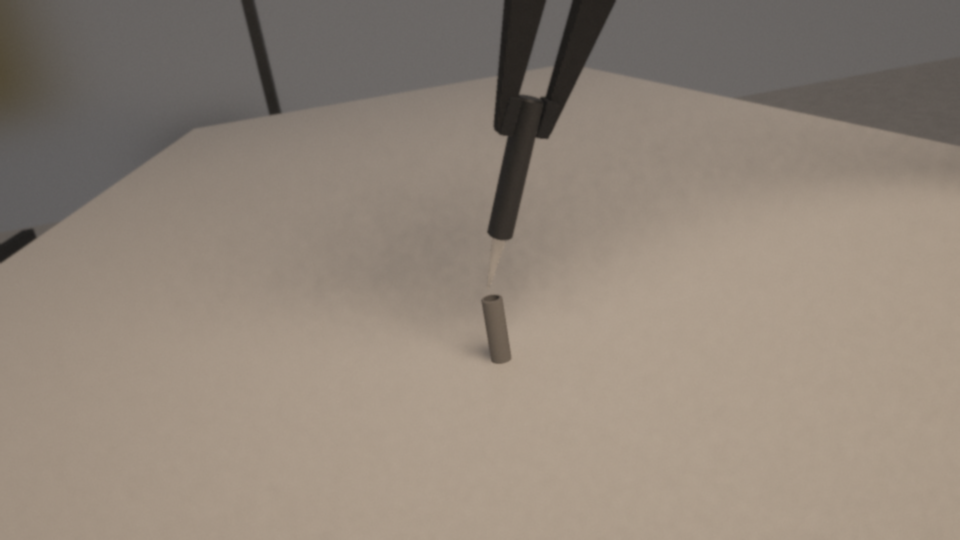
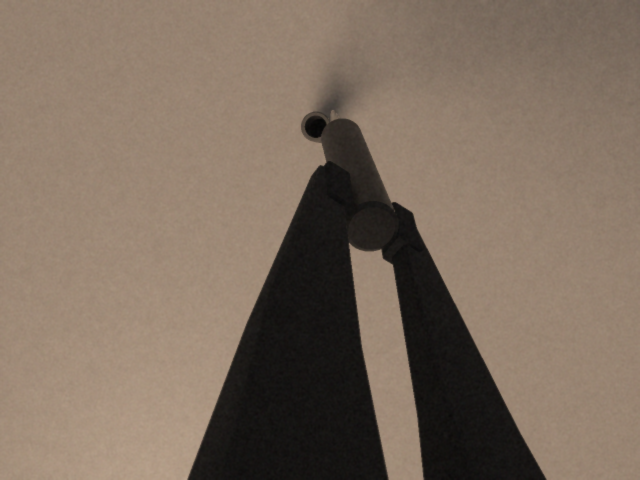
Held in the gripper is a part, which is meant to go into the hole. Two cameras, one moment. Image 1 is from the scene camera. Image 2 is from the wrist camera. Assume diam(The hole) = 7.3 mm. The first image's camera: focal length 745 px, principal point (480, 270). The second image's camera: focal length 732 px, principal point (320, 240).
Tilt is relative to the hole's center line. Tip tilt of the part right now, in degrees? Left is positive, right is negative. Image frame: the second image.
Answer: +7°
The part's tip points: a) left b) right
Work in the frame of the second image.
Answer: a
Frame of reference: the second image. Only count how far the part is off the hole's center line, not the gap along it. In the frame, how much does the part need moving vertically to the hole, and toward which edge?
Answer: 4.6 mm, toward the bottom edge
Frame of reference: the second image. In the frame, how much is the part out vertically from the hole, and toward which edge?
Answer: 4.6 mm, toward the top edge
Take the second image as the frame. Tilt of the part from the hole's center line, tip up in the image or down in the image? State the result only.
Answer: Up
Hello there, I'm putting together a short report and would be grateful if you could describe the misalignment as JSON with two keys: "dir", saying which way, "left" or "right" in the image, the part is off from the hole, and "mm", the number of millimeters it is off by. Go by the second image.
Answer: {"dir": "right", "mm": 5.6}
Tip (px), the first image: (487, 289)
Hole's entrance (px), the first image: (491, 298)
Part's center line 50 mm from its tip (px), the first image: (510, 186)
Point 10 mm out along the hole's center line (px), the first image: (488, 277)
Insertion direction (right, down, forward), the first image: [0.15, 0.93, 0.34]
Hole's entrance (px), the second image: (315, 126)
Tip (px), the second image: (332, 111)
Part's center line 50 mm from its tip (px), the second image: (350, 165)
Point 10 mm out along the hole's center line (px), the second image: (314, 125)
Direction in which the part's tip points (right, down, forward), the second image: [-0.08, -0.43, 0.90]
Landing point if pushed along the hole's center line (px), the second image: (333, 112)
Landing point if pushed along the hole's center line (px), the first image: (488, 292)
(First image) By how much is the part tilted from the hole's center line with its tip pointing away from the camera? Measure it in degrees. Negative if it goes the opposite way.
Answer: 4
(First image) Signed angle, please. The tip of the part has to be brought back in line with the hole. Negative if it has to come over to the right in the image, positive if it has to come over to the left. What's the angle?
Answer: -20°
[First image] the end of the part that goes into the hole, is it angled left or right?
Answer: left
